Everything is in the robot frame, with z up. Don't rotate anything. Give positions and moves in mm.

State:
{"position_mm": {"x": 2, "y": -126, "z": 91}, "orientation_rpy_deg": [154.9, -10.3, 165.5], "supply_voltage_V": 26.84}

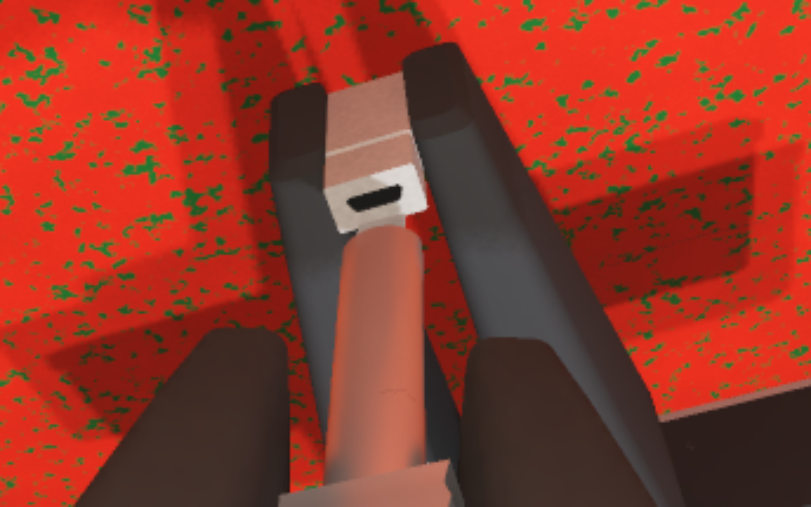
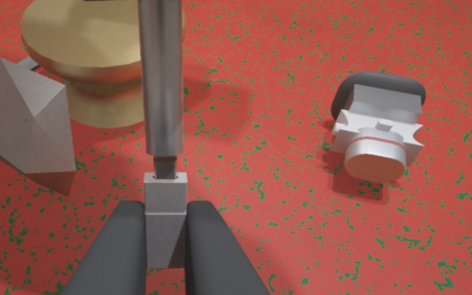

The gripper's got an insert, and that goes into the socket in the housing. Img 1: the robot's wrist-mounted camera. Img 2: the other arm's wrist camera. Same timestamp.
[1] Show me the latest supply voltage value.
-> 26.84 V
